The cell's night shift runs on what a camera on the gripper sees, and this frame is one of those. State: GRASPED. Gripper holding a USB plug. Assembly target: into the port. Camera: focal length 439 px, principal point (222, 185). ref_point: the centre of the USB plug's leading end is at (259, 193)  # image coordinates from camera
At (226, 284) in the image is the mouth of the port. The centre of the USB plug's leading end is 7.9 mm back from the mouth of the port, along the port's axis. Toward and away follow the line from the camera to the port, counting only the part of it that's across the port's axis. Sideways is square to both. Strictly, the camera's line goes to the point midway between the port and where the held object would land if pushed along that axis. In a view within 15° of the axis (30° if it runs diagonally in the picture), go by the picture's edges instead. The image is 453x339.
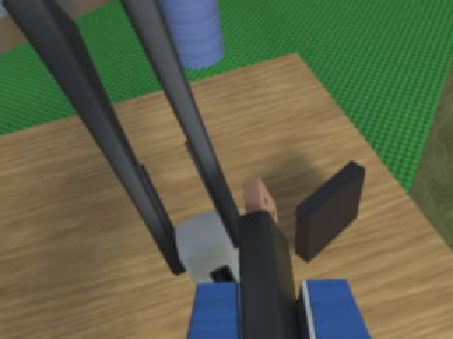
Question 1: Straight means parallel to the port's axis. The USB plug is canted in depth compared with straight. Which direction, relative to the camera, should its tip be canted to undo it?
Away from the camera
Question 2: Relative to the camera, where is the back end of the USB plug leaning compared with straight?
Away from the camera
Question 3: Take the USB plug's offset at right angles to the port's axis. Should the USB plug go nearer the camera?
No
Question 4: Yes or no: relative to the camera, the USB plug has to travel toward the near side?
No
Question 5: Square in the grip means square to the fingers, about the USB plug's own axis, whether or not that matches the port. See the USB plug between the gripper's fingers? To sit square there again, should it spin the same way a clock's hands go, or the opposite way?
It should spin the same way as a clock's hands, by 23°.
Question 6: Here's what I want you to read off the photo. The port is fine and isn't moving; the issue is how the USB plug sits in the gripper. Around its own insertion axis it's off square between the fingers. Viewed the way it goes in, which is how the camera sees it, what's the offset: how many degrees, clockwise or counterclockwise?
23 degrees counterclockwise
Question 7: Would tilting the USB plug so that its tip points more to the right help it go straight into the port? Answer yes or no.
no
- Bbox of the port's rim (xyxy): [211, 266, 240, 301]
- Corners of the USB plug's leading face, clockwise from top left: (242, 181), (259, 176), (275, 203), (259, 208)
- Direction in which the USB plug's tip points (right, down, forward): [-0.02, -0.74, 0.67]
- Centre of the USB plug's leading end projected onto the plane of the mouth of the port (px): (251, 180)
